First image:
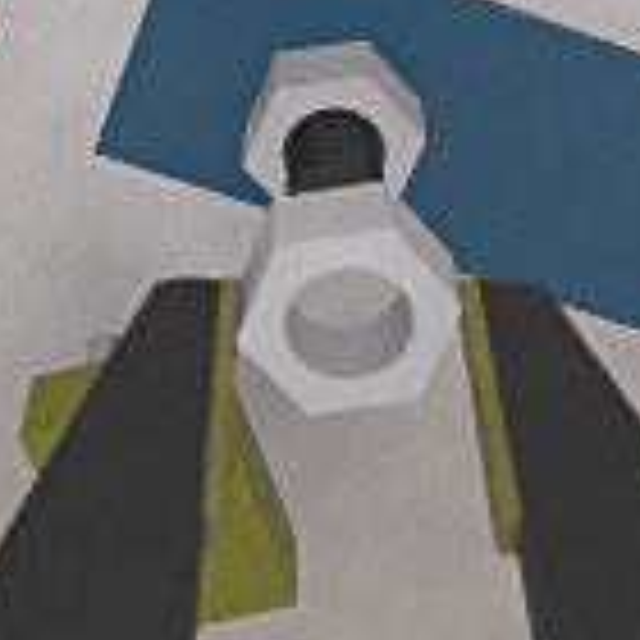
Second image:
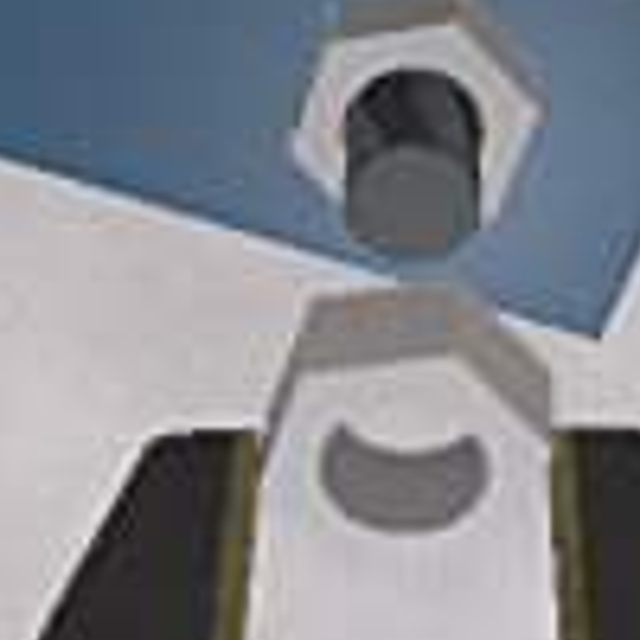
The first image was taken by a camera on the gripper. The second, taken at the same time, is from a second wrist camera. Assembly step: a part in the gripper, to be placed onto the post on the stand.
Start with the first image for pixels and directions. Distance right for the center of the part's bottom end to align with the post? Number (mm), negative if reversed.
-0.5

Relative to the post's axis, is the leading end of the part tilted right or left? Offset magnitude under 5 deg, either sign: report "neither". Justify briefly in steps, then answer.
Leading end at (343, 272)
10 mm back along its center line: (349, 323)
If it were straight, that would be at (345, 329)
The difference has a component of 3.7 px right
At about 10.39 px/mm, that's 3.7 / 10.39 = 0.4 mm
Its rear end leans asin(0.4 / 10) = 2° that way, so its leading end points left
Final answer: neither

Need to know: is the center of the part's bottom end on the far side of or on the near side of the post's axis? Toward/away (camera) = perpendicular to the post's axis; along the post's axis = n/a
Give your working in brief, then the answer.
The first image: leading end at (343, 272), post at (336, 211)
The second image: leading end at (409, 387), post at (412, 204)
Let g be the gap along the axis, d the offset away from the first image's camera, and s the offset to the right in the first image
s ≈ 0.5 mm
In the first image it looks 6.2 mm out along the axis: 0.52 g + 0.85 d = 6.2
In the second image it looks 14.0 mm out along the axis: 0.48 g - 0.88 d + 0.08 s = 14.0
Solving: g = 20.0 mm, d = -4.9 mm
Final answer: near side
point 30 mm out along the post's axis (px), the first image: (342, 370)
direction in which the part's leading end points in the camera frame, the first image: [-0.02, -0.44, 0.90]
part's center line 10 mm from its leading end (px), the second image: (403, 468)
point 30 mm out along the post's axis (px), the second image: (409, 403)
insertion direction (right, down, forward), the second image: [-0.01, -0.54, 0.84]
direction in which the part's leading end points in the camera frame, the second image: [0.03, -0.60, 0.80]
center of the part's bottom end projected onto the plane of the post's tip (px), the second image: (411, 257)
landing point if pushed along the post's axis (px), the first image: (338, 173)
